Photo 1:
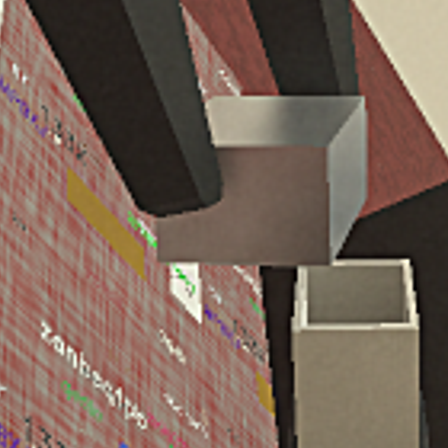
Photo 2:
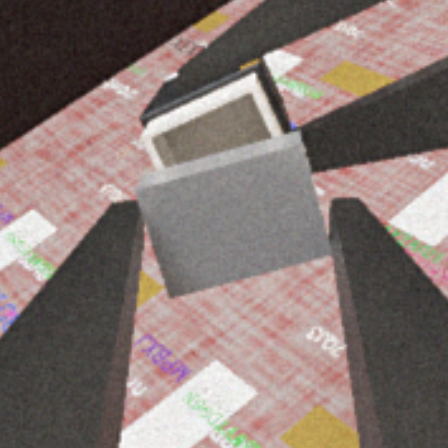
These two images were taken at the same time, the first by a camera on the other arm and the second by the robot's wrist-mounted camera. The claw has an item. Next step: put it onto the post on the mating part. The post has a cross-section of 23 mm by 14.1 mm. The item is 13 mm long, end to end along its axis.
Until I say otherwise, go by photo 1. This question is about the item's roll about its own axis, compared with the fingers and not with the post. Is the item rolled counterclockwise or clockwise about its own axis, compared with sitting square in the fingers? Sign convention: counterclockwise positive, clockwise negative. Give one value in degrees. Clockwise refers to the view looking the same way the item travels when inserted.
16
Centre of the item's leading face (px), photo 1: (269, 229)

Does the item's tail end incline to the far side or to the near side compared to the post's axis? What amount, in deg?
1° to the far side

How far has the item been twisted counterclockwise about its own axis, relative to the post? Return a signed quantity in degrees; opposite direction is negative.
-9
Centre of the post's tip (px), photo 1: (354, 292)
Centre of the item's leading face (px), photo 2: (236, 204)
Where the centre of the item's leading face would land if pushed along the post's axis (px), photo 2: (237, 194)
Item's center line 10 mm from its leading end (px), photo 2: (234, 218)
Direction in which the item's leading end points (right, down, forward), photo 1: [0.01, 0.93, 0.38]
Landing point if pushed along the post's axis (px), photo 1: (272, 294)
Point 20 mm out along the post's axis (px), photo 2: (211, 166)
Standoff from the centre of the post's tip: 8 mm
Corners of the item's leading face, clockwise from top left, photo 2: (144, 173), (299, 130), (328, 233), (176, 275)

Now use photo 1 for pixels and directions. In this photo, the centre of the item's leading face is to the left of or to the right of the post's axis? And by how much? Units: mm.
10 mm left
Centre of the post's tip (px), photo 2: (214, 145)
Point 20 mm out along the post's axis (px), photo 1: (351, 130)
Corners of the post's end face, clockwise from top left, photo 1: (298, 262), (409, 259), (418, 327), (292, 330)
